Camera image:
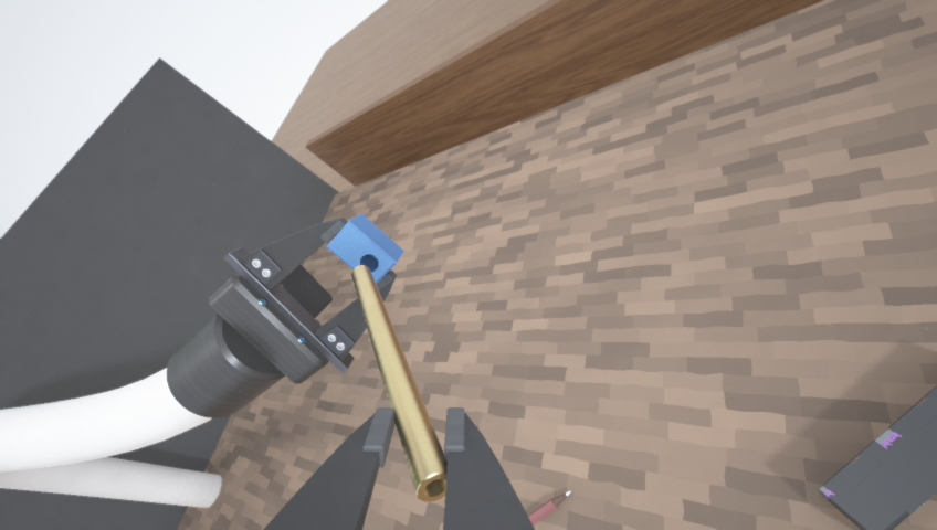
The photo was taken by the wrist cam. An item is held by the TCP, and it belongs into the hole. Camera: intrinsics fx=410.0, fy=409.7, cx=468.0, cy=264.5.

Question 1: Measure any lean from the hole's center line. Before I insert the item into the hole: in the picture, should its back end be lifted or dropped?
Lifted

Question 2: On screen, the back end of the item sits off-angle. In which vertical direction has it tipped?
Down

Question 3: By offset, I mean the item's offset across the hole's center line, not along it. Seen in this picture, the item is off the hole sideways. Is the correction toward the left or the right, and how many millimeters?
Toward the left, 1.9 mm

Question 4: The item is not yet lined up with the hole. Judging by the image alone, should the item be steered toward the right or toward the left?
Toward the left

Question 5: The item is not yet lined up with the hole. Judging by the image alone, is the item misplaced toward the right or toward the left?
Toward the right

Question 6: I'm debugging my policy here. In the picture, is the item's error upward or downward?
Upward

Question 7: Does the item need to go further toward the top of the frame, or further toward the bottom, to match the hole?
Further toward the bottom

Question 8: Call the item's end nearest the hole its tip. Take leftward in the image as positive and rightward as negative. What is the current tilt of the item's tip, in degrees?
21°
